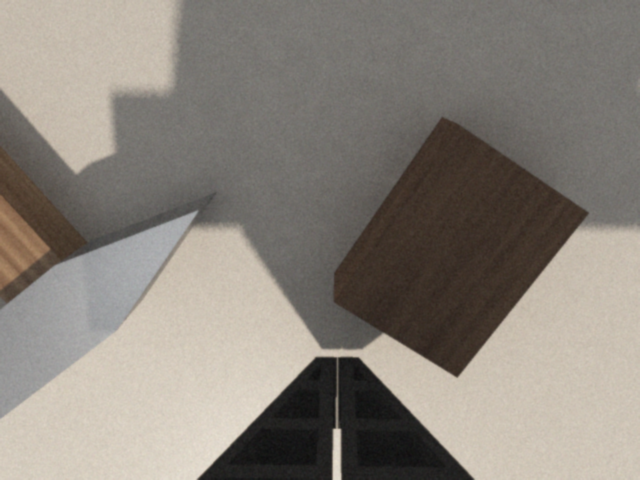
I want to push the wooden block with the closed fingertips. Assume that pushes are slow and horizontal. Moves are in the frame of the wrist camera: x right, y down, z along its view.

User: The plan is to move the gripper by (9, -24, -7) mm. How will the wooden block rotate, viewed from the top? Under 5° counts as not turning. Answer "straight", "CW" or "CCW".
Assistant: CW

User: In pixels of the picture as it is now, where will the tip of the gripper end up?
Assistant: (375, 280)
